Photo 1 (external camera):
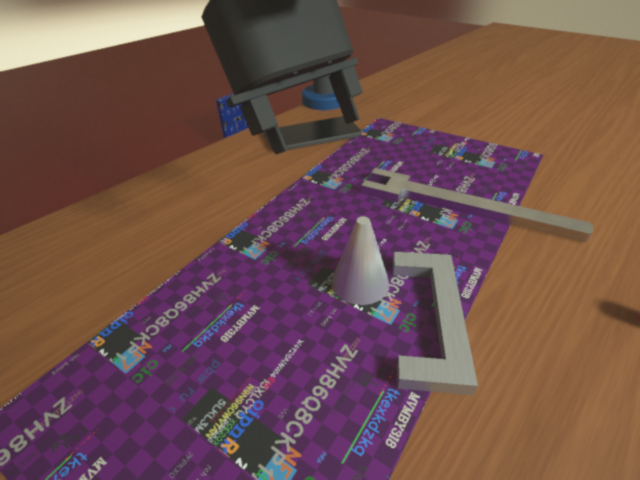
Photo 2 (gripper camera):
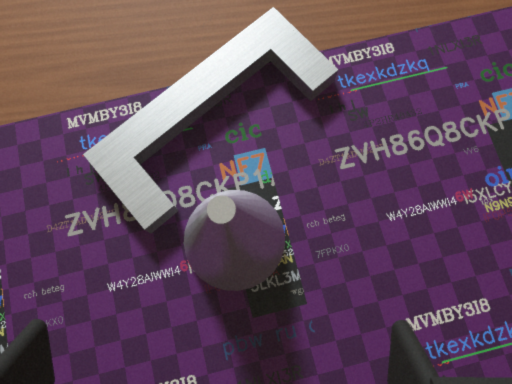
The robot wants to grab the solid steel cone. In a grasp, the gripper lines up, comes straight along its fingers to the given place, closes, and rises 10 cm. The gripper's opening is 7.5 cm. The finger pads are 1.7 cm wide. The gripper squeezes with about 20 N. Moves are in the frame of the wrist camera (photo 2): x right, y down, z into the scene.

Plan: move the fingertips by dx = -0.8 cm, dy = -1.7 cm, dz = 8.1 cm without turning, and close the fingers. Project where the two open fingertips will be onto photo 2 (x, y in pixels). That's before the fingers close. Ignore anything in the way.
(123, 238) and (308, 238)

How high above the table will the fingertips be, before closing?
7.0 cm

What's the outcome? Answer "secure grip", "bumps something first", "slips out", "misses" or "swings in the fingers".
slips out
